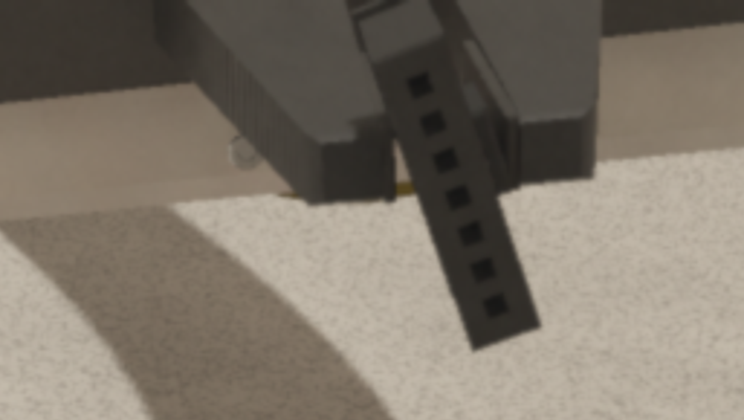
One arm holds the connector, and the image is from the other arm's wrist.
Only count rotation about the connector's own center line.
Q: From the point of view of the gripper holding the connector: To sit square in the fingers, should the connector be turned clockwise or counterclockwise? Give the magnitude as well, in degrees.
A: 17° counterclockwise

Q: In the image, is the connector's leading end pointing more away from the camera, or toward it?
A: Toward

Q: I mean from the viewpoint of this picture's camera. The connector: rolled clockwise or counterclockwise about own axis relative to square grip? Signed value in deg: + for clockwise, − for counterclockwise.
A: -17
